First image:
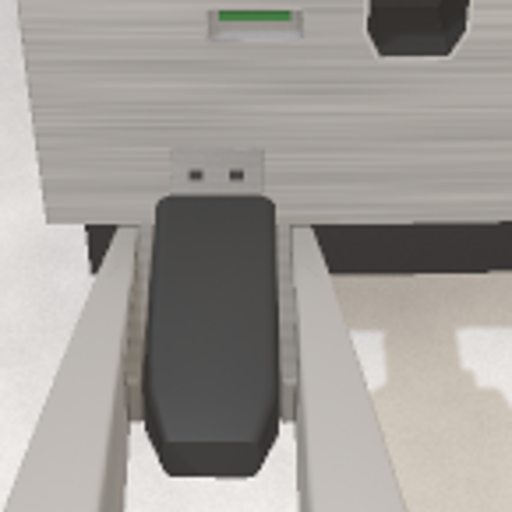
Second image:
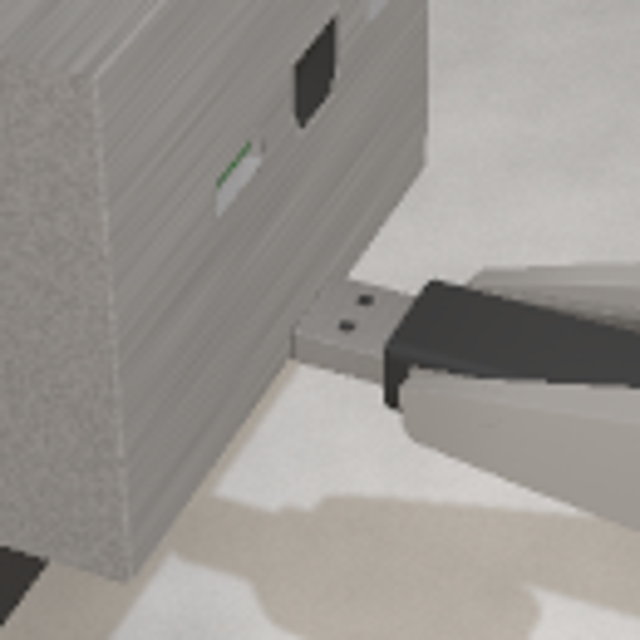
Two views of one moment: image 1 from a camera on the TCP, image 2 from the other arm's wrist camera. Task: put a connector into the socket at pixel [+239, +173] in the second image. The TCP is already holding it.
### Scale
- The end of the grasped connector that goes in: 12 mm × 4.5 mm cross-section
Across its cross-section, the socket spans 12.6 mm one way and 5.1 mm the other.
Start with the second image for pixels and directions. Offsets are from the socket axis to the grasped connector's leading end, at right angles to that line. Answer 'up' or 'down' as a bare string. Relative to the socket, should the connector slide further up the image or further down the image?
up
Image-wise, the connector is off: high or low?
Low
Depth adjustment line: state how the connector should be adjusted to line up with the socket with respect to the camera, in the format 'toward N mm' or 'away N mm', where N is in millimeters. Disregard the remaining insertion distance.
toward 5.2 mm
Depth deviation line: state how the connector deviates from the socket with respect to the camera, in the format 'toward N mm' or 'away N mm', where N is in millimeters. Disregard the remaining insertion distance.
away 5.2 mm
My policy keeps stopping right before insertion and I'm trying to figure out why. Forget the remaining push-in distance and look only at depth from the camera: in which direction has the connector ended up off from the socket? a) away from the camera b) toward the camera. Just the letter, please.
a
